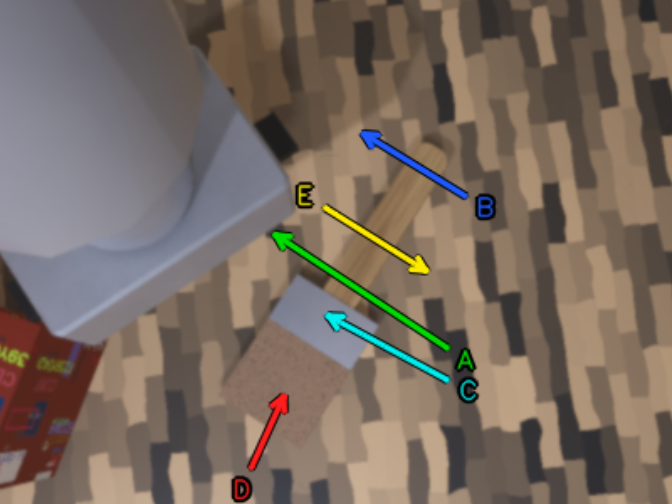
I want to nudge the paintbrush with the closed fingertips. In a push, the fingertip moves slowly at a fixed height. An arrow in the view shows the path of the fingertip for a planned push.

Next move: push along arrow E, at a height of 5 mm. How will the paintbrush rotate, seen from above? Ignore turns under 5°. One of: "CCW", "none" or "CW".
CW
